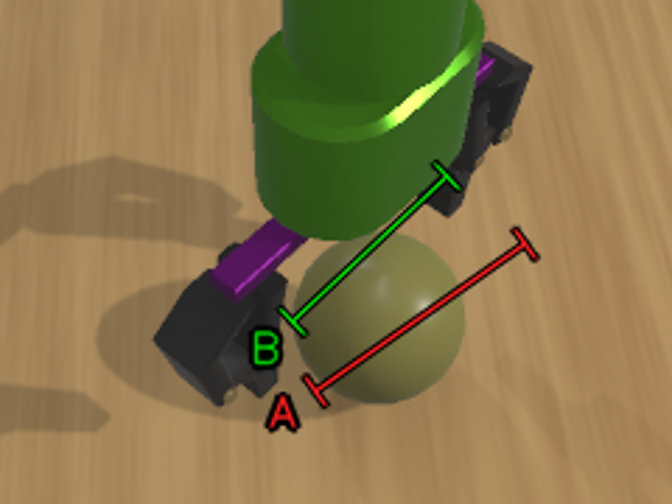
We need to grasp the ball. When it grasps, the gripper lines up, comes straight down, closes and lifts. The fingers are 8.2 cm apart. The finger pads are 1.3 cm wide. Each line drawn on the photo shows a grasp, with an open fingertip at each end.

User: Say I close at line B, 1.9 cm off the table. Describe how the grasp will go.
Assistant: A finger hits the ball on the way in.
